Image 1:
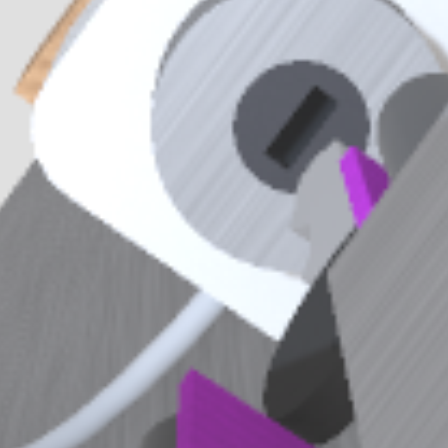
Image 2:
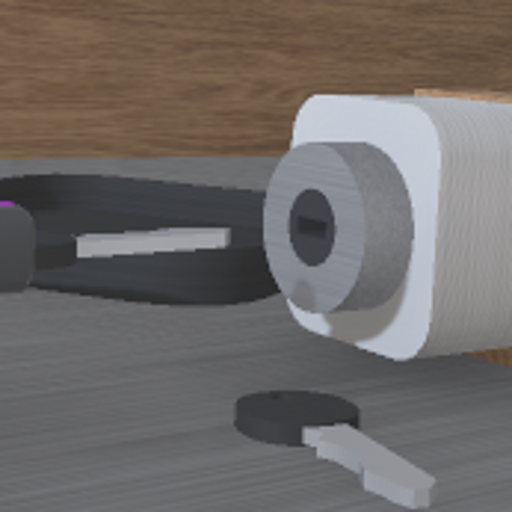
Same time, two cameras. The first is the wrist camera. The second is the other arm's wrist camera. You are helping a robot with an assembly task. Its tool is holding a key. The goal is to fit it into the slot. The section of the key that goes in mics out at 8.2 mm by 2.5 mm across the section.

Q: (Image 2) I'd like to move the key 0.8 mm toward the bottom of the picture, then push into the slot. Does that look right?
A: Not yet. That move goes the wrong way. Shift the key 0.8 mm toward the top of the picture. Then guide it straight in.
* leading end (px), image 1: (318, 175)
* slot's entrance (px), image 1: (301, 127)
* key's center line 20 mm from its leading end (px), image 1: (336, 234)
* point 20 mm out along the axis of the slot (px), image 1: (312, 174)
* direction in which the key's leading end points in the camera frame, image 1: [-0.06, -0.18, 0.98]
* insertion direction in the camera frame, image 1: [-0.04, -0.17, 0.98]
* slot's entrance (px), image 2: (311, 227)
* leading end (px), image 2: (226, 235)
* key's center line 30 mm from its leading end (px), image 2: (69, 246)
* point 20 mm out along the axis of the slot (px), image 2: (219, 231)
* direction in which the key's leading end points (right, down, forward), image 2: [0.79, 0.01, 0.61]
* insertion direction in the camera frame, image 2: [0.79, 0.02, 0.61]
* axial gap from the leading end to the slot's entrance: 18.5 mm
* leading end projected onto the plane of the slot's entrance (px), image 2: (311, 231)
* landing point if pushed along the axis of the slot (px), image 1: (307, 131)

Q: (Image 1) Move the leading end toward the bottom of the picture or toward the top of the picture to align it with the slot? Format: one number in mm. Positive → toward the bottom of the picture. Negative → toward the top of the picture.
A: -0.4
